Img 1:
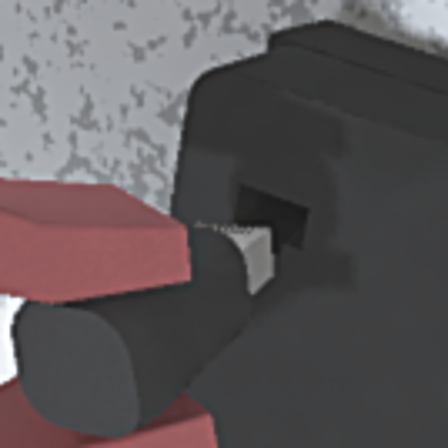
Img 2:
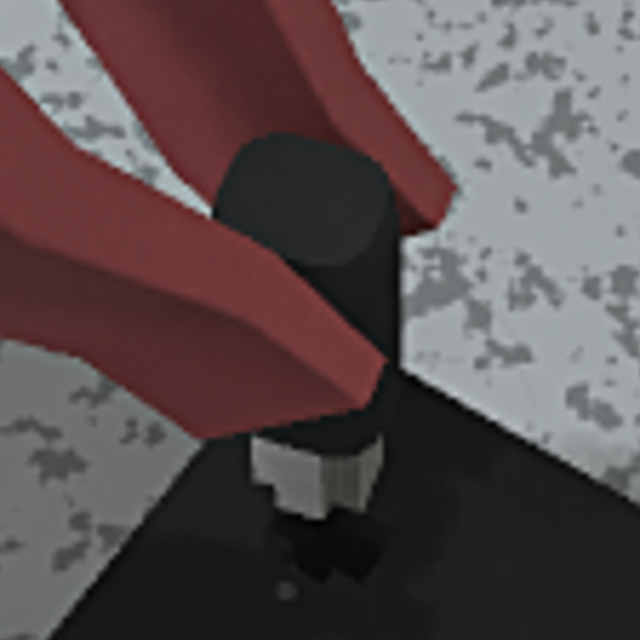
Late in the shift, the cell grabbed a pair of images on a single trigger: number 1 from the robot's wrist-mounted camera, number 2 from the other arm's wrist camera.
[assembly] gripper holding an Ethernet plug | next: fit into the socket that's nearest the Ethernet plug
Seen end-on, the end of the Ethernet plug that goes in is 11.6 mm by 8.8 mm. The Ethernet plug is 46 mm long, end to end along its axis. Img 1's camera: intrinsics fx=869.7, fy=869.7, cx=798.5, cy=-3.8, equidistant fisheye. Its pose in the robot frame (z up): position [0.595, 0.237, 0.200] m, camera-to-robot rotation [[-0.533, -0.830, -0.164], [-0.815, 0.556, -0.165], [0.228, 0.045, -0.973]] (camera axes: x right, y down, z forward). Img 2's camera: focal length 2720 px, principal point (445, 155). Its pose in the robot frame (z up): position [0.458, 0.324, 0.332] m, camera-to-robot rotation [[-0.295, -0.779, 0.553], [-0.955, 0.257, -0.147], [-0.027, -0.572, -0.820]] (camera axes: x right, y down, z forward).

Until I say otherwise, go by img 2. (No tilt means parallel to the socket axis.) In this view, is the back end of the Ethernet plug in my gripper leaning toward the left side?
No
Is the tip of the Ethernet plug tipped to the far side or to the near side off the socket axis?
Near side
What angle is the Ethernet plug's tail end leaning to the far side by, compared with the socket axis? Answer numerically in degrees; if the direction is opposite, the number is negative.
2
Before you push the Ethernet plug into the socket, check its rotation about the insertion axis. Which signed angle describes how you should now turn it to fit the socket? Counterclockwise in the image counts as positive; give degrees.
-15°
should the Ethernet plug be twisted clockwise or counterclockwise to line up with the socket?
clockwise
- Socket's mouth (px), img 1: (270, 216)
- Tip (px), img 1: (235, 248)
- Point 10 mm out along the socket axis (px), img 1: (247, 236)
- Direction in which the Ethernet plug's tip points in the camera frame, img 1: [-0.24, 0.01, 0.97]
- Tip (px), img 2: (319, 470)
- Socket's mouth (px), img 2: (333, 529)
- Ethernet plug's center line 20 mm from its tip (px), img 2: (312, 361)
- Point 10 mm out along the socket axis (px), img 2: (327, 484)
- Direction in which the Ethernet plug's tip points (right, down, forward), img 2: [0.00, 0.61, 0.79]
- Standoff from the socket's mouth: 13.9 mm
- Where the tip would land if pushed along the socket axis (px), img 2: (327, 533)
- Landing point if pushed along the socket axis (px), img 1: (268, 220)
